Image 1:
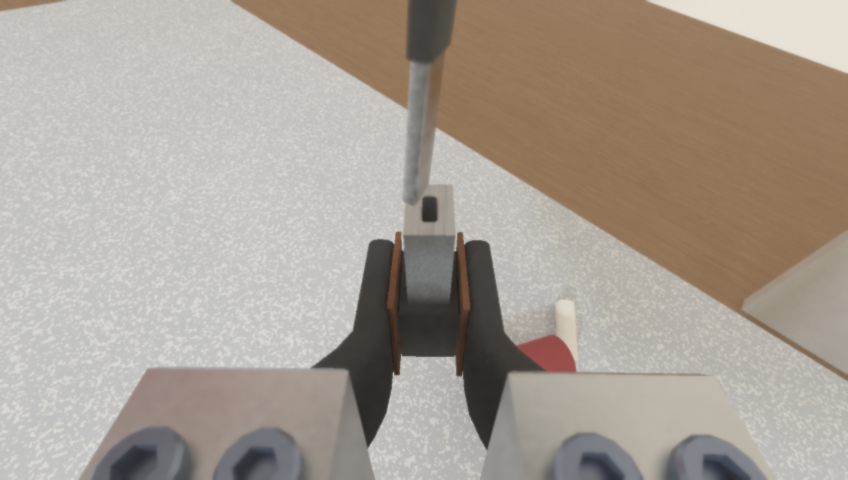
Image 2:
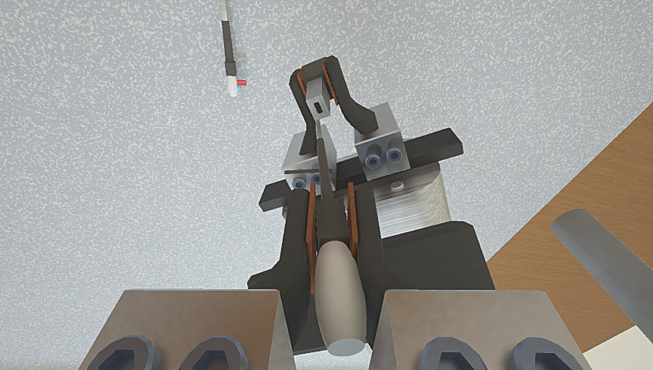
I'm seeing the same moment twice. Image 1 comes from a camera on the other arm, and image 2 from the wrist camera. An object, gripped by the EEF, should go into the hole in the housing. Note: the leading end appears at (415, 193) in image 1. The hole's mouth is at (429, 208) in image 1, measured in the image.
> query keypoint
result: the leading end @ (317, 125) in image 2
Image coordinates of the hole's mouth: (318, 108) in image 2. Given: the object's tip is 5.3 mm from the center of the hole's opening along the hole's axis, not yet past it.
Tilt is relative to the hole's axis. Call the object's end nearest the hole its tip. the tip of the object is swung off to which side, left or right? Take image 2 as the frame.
left

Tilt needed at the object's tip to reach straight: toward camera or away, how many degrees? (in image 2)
Toward, 5°

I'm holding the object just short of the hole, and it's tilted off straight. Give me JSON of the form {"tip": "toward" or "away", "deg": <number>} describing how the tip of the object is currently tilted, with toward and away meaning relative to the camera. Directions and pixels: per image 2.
{"tip": "away", "deg": 5}

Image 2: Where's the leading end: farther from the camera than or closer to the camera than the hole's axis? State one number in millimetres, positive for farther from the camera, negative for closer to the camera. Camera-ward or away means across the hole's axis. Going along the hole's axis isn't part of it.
3.3

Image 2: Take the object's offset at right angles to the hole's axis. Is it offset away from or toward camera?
Away

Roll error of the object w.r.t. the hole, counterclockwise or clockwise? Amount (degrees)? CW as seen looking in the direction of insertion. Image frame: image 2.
Clockwise, 21°

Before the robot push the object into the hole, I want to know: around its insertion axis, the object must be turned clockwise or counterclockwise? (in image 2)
Counterclockwise
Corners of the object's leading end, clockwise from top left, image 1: (416, 179), (429, 184), (415, 207), (401, 202)
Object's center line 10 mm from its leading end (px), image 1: (424, 97)
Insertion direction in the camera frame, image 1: [0.00, 0.64, 0.77]
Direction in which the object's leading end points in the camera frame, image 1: [-0.09, 0.67, 0.74]
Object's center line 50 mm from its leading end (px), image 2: (332, 240)
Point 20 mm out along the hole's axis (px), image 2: (317, 141)
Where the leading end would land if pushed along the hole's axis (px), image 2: (317, 117)
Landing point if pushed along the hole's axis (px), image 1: (416, 228)

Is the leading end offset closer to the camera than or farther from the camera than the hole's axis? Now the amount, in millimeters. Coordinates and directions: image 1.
Closer, 3.0 mm

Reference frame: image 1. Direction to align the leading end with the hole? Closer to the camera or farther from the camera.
Farther
